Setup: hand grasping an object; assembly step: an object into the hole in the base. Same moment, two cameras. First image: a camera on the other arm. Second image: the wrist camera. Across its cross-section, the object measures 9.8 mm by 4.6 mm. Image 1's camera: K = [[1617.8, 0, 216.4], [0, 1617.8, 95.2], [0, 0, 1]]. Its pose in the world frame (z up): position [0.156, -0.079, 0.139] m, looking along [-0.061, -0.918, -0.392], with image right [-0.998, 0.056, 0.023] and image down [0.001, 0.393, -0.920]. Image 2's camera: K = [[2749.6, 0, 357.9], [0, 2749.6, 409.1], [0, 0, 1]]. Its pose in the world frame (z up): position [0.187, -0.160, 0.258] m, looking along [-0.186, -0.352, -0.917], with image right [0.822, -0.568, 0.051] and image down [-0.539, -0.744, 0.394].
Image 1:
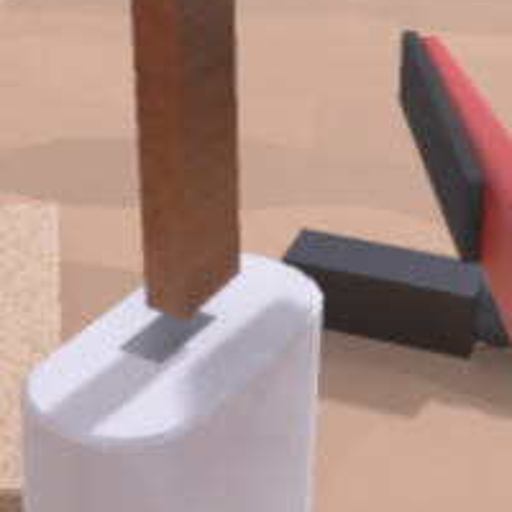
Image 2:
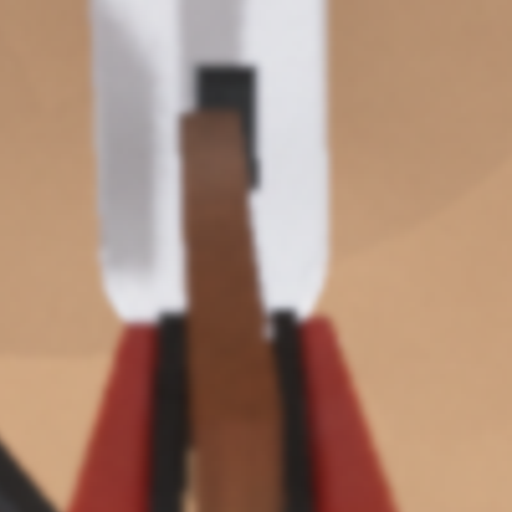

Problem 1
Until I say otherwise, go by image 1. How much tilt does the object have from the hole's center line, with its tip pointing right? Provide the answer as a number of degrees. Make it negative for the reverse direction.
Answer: 3
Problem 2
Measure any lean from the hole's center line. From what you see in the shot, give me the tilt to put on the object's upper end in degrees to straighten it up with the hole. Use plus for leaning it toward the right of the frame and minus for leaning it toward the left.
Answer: 3°
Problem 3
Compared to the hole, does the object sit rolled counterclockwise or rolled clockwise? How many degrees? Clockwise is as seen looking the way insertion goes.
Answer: 0°
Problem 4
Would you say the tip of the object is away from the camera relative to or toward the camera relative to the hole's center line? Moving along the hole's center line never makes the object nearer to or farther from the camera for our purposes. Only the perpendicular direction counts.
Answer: away
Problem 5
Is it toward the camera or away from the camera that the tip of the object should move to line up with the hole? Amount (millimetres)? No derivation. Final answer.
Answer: toward, 1.2 mm
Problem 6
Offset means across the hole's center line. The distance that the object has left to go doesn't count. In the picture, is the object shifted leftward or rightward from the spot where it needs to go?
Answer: It's shifted rightward.
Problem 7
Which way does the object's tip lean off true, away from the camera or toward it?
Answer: Away
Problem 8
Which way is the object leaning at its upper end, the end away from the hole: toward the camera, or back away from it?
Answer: Toward the camera
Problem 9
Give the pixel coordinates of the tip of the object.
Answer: (194, 289)
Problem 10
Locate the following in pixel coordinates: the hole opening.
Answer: (168, 332)
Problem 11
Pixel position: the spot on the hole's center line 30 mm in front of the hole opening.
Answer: (172, 38)
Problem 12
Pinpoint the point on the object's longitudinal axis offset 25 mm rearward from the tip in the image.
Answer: (185, 47)
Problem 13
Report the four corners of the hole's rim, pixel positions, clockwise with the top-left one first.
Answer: (116, 348), (175, 302), (218, 317), (160, 364)
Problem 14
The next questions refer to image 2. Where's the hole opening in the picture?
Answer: (226, 129)
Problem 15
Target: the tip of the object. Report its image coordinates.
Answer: (209, 174)
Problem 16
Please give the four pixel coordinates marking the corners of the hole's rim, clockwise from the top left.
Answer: (192, 64), (258, 63), (260, 191), (195, 193)
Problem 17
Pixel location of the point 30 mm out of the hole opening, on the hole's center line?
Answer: (229, 266)
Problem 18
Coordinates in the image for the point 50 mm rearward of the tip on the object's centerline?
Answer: (230, 405)
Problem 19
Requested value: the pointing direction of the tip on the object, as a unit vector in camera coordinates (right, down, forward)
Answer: [-0.07, -0.35, 0.93]
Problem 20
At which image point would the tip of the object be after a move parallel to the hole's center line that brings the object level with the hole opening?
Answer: (209, 157)
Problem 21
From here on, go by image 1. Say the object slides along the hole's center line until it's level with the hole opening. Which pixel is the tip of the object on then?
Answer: (193, 326)
